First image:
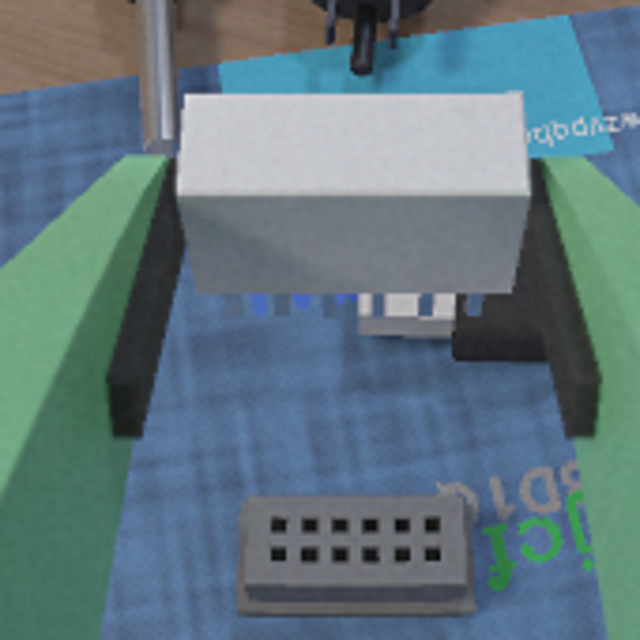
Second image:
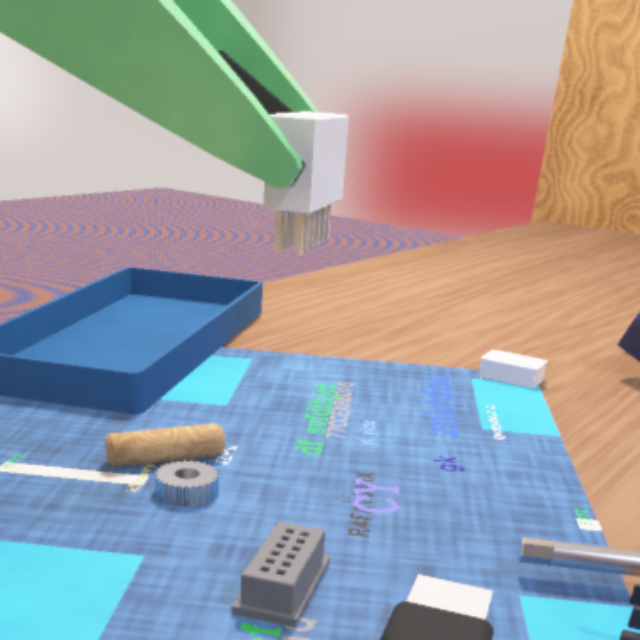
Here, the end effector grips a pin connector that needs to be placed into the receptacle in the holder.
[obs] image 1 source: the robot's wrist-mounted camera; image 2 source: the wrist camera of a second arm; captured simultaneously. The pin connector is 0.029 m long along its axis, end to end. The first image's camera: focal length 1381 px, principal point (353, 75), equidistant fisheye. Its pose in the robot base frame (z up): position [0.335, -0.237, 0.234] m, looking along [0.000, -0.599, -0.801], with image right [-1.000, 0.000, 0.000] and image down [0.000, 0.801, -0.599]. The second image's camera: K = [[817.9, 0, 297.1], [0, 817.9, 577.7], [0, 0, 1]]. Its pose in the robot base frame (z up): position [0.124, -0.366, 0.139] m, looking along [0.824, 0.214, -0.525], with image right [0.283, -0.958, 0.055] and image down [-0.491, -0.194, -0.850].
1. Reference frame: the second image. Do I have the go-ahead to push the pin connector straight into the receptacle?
Yes. It's lined up and straight, so slide it straight in.
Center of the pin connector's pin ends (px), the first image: (354, 290)
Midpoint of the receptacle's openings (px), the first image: (356, 539)
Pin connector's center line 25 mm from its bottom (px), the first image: (353, 163)
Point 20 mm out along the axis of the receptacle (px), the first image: (356, 500)
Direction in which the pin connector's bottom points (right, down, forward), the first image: [0.00, 0.60, 0.80]
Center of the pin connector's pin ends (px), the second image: (302, 244)
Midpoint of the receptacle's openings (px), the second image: (285, 550)
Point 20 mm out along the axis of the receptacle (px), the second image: (288, 492)
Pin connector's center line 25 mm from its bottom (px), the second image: (309, 132)
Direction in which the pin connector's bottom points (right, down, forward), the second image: [-0.06, 0.85, 0.52]
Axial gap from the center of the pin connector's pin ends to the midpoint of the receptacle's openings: 88.9 mm
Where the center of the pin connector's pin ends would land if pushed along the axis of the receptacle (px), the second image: (286, 550)
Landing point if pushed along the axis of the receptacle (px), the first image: (354, 539)
